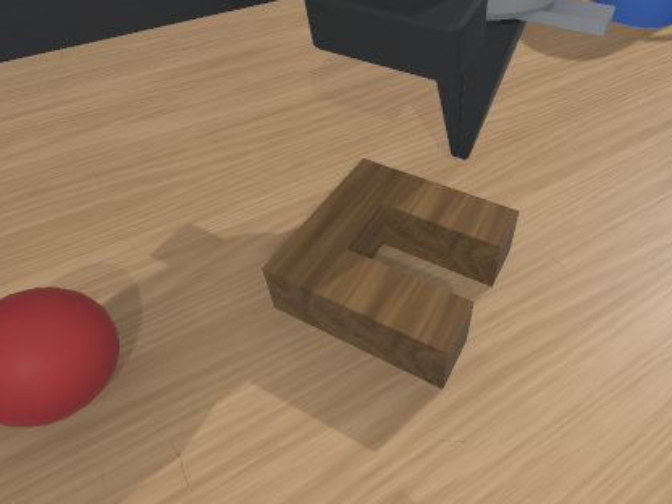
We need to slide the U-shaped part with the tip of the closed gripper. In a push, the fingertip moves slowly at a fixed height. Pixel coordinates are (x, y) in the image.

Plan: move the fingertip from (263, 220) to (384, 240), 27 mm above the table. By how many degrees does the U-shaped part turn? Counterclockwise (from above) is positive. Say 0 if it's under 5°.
0
